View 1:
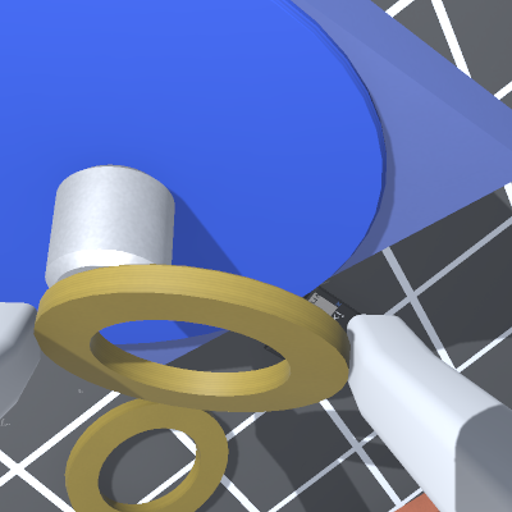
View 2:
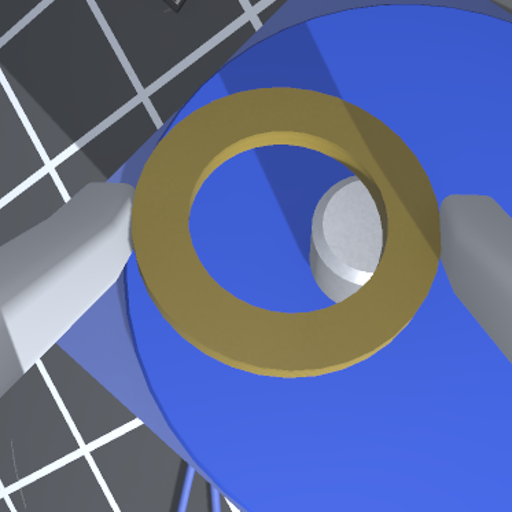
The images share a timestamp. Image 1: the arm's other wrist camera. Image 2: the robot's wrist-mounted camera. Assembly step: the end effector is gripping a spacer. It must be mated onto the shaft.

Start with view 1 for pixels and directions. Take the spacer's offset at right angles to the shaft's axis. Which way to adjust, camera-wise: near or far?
Far.

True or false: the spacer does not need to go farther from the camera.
False

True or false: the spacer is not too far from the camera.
True

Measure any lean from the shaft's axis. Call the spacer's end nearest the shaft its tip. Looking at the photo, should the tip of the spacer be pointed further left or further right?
It should be pointed further left.

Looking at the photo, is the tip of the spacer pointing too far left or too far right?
It's pointing too far right.

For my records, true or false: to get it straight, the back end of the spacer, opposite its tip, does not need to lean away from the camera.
True

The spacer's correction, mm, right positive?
-15.5 mm

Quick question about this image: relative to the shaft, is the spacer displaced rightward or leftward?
It's displaced rightward.

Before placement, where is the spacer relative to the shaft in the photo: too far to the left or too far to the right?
It's too far to the right.
